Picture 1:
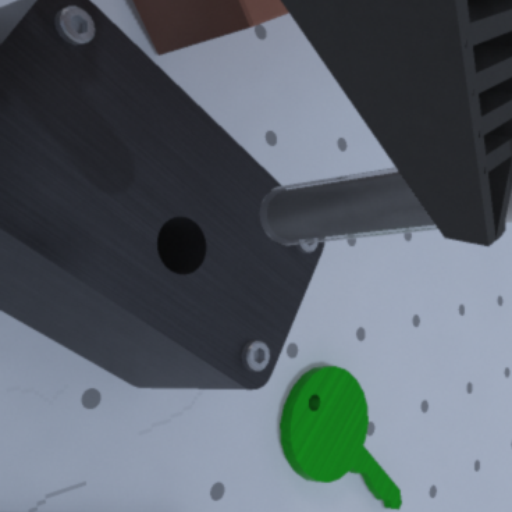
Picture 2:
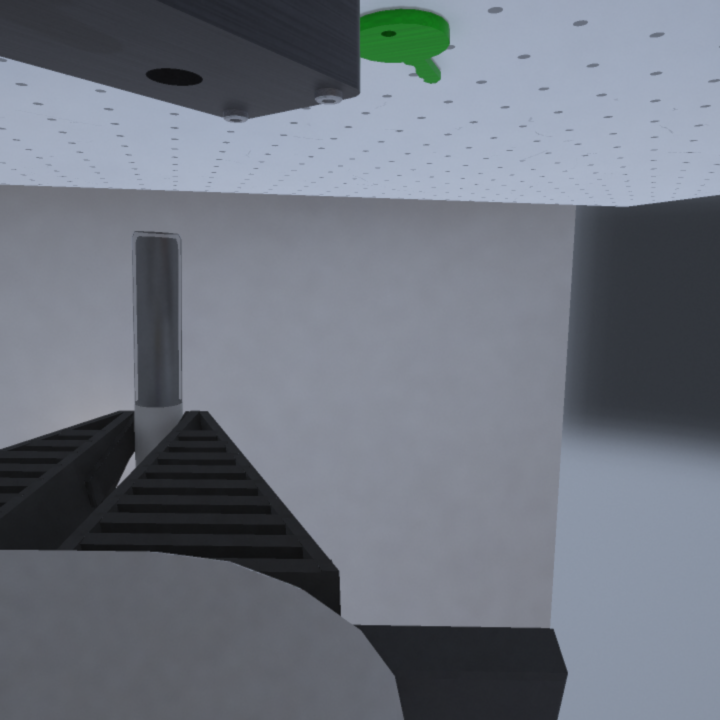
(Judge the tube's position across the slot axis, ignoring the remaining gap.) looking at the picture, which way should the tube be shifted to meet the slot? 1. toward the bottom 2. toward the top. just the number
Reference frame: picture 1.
1

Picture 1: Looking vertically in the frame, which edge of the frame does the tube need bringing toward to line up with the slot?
The bottom edge

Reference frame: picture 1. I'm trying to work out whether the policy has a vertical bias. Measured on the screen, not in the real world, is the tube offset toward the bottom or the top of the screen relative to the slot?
Top

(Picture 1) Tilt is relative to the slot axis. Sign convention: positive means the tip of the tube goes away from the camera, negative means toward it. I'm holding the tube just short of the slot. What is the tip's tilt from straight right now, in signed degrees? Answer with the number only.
3

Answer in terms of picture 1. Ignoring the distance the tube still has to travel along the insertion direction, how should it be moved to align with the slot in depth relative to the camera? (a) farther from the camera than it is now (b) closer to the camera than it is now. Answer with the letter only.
a
